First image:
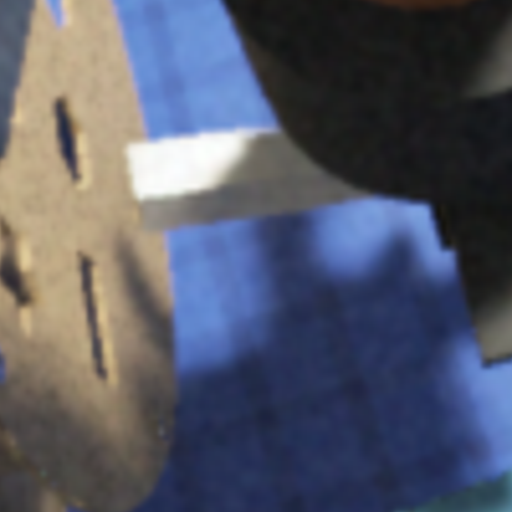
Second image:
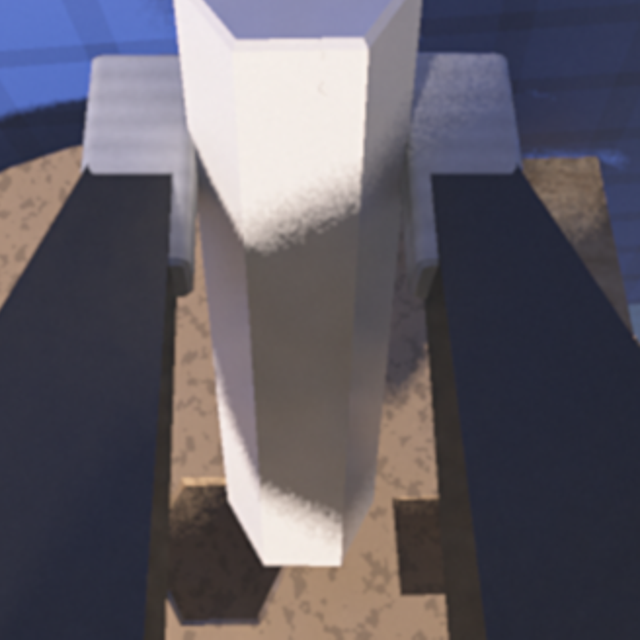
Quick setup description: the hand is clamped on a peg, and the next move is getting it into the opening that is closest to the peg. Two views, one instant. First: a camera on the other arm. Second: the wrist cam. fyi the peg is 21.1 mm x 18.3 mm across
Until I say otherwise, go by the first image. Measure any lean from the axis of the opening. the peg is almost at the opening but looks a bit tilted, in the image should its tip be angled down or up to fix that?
its tip should be angled down.
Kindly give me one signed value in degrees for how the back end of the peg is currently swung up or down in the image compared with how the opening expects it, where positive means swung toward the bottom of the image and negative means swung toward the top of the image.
+6°
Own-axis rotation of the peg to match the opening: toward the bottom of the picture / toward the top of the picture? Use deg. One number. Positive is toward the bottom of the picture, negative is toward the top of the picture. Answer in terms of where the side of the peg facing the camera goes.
+2
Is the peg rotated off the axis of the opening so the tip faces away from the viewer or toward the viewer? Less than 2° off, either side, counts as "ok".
Toward
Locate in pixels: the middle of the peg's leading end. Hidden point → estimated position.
[133, 190]
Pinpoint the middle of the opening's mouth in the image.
[72, 141]
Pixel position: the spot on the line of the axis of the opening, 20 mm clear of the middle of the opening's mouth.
[157, 121]
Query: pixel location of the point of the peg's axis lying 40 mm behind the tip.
[310, 164]
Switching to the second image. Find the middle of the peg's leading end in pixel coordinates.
[300, 502]
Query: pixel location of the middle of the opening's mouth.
[219, 548]
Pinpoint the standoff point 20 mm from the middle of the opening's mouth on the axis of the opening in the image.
[213, 533]
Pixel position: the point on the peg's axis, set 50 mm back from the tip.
[299, 304]
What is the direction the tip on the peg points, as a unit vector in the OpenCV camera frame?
[0.05, 0.74, 0.68]
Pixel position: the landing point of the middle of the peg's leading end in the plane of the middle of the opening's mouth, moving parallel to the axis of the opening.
[299, 512]
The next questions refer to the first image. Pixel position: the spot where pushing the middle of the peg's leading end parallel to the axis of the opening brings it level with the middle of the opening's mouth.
[86, 200]
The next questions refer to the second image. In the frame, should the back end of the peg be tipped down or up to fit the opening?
down
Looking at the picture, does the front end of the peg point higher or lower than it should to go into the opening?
lower
